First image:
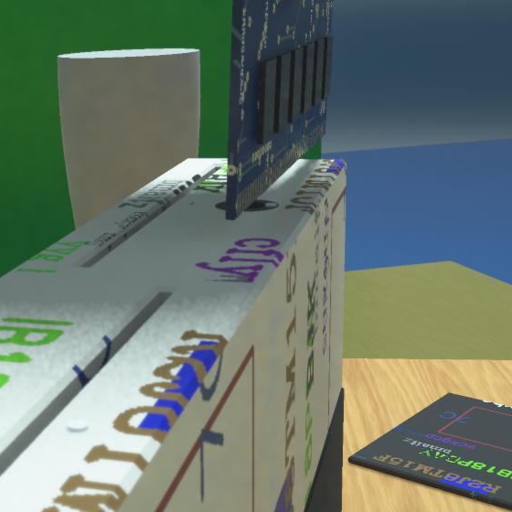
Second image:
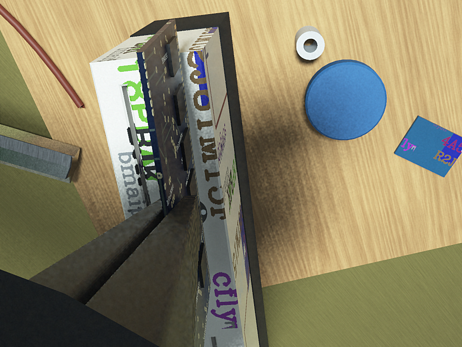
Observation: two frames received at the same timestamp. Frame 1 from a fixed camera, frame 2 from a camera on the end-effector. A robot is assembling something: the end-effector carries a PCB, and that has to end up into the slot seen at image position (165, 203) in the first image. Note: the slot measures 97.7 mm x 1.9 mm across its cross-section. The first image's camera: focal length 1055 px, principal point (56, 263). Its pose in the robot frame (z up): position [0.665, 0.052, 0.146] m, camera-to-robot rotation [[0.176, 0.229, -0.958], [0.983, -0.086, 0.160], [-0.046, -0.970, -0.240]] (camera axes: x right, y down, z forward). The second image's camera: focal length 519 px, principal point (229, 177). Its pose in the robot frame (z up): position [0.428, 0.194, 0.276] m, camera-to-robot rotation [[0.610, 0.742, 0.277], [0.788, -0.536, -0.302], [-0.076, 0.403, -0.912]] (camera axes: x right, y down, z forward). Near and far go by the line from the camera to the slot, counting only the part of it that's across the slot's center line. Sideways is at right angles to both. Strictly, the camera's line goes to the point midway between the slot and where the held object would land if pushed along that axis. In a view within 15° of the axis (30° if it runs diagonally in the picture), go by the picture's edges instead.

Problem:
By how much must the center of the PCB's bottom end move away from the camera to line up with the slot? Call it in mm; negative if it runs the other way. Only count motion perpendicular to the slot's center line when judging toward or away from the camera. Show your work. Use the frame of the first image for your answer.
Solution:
The first image: leading end at (285, 168), slot at (165, 203)
The second image: leading end at (192, 165), slot at (150, 215)
Let g be the gap along the axis, d the offset away from the first image's camera, and s the offset to the right in the first image
s ≈ 23.2 mm
In the first image it looks 6.3 mm out along the axis: 0.98 g + 0.19 d - 0.01 s = 6.3
In the second image it looks -21.5 mm out along the axis: 0.51 g - 0.62 d - 0.59 s = -21.5
Solving: g = 3.6 mm, d = 15.6 mm
So: -15.6
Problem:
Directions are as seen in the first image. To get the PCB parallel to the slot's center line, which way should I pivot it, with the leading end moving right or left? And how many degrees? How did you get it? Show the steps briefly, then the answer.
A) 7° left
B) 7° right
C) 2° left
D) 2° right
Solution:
Leading end at (285, 168)
30 mm back along its center line: (292, 14)
If it were straight, that would be at (286, 15)
The difference has a component of 6.3 px right
At about 5.3 px/mm, that's 6.3 / 5.3 = 1.2 mm
Its rear end leans asin(1.2 / 30) = 2° that way, so its leading end points left
So: D
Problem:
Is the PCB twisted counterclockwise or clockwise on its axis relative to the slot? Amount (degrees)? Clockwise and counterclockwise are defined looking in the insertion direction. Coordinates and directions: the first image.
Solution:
2° clockwise
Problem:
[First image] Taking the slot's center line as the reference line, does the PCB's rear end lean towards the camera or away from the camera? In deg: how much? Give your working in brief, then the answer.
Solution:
If it were straight, the PCB would be seen about 81° from end-on
It's seen about 80° from end-on
Its rear end leans 81 - 80 = 1° towards the camera, so its leading end points away from the camera
So: 1° towards
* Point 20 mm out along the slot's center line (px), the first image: (163, 97)
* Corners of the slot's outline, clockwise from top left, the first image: (79, 262), (213, 165), (221, 165), (92, 262)
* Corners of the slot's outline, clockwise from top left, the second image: (122, 93), (127, 92), (173, 317), (169, 317)
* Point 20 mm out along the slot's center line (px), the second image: (137, 243)
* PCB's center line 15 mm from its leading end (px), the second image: (188, 183)
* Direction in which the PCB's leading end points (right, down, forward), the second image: [0.03, -0.41, 0.91]
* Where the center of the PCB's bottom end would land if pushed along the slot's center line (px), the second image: (194, 161)
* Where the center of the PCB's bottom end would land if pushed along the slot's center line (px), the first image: (285, 187)
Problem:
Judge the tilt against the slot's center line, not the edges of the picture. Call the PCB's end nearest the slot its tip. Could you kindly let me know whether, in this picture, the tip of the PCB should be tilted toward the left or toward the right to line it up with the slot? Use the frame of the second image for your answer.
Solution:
The tip should be tilted toward the right.
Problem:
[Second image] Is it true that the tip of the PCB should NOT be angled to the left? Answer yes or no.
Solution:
yes
